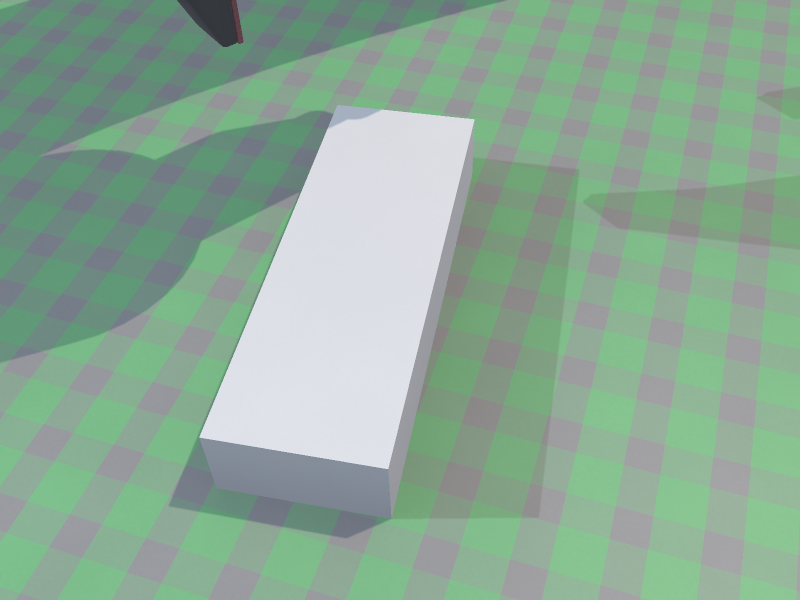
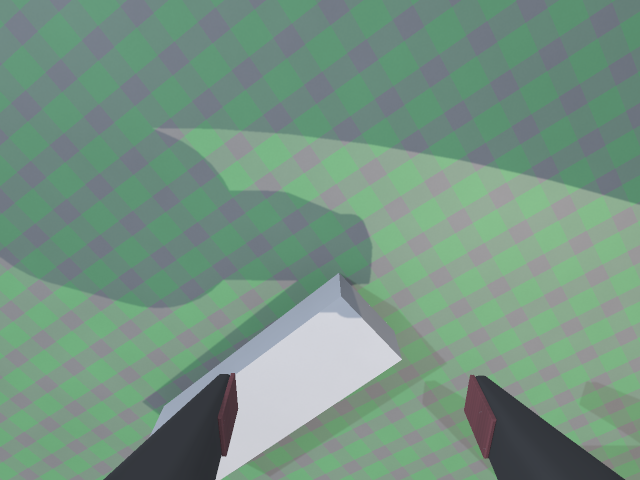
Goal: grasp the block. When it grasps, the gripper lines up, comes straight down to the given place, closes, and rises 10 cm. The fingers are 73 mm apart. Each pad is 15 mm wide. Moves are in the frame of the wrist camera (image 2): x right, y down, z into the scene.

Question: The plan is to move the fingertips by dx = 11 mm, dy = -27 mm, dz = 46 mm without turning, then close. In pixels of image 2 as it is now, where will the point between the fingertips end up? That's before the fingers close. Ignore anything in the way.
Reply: (370, 290)

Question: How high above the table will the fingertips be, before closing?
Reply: 13 mm

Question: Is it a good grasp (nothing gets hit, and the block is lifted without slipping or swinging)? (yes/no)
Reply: no

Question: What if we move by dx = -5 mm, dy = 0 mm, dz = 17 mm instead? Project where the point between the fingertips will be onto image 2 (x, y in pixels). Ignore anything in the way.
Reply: (335, 374)

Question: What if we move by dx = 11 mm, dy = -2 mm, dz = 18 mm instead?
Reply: (377, 367)

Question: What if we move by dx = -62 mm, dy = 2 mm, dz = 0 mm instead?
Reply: (156, 398)

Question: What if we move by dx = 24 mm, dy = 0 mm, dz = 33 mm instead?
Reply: (406, 361)

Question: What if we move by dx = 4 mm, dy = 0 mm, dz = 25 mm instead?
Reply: (356, 367)

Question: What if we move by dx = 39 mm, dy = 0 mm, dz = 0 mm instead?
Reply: (474, 391)

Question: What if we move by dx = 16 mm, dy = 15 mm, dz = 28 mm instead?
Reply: (389, 405)
